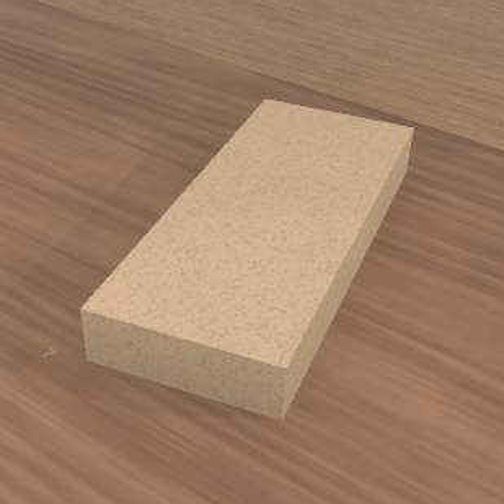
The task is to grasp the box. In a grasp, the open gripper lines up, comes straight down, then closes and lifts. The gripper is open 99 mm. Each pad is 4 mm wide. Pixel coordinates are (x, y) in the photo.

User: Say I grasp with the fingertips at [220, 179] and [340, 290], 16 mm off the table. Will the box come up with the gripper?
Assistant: No
